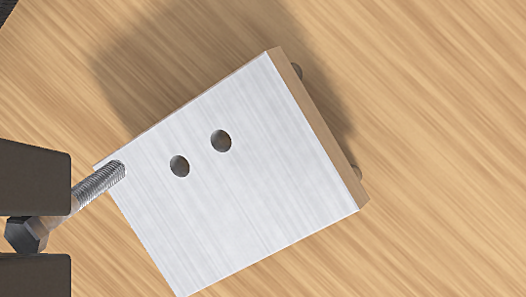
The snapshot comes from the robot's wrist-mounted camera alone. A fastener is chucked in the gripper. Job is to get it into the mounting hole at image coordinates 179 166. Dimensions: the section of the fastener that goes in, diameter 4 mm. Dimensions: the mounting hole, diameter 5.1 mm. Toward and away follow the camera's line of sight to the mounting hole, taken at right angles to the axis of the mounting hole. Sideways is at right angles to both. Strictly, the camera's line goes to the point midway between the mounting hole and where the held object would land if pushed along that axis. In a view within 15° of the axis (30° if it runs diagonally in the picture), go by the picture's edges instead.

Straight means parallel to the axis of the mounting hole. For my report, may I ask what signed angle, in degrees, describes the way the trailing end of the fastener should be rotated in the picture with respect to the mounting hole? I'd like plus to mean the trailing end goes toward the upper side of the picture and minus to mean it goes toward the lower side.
+7°

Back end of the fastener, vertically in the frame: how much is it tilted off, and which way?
7°, down

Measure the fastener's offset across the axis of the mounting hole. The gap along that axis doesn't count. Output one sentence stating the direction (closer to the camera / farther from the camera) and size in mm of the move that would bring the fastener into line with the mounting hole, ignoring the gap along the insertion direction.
Move it 4.9 mm farther from the camera.

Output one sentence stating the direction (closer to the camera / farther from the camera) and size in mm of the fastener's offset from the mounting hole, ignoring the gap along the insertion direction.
The fastener is 4.9 mm closer to the camera.

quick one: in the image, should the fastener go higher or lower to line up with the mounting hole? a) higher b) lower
b
